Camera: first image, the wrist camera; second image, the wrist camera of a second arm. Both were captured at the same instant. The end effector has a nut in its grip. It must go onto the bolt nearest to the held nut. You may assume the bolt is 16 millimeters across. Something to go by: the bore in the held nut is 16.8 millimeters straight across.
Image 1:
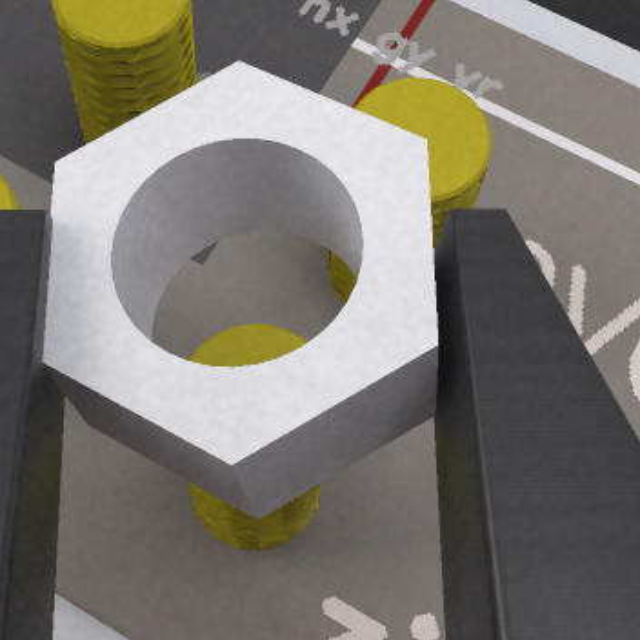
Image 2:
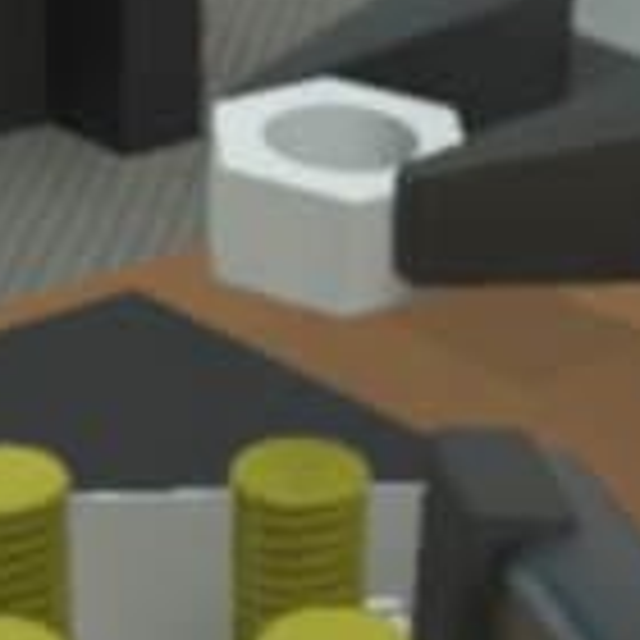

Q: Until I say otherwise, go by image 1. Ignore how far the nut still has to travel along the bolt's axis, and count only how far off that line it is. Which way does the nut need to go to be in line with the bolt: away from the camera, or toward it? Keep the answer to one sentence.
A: It needs to go away from the camera.
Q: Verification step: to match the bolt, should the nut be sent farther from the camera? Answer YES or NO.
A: YES
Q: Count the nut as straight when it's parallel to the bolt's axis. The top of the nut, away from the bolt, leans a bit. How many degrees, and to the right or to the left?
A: 7° to the left
